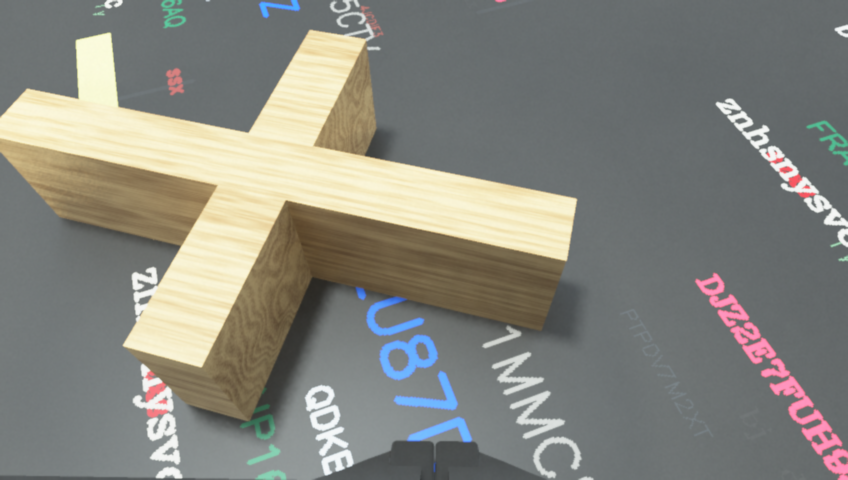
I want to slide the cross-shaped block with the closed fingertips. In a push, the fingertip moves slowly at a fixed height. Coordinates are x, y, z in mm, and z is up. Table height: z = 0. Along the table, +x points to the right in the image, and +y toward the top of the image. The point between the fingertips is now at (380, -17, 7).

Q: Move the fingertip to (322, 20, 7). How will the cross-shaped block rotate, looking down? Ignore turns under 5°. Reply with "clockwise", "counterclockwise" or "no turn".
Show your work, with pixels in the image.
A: The push goes from (434, 458) to (190, 297).
In the image, it goes mostly left.
The center of mass is at (282, 209). Projected to the push's height, it's at (290, 231).
The push's line passes below the center of mass.
Pushing left, below the center of mass, turns it clockwise.
Answer: clockwise
